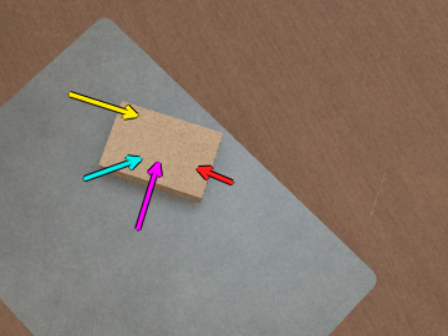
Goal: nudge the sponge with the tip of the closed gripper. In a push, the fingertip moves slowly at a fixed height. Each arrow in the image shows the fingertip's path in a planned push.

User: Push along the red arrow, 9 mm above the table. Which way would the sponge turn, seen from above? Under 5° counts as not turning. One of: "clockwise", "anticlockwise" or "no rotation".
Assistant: no rotation

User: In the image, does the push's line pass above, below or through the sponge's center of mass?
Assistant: Through it

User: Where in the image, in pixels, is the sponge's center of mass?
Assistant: (161, 152)

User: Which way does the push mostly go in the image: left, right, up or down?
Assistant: left

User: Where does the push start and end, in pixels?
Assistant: From (231, 182) to (199, 169)
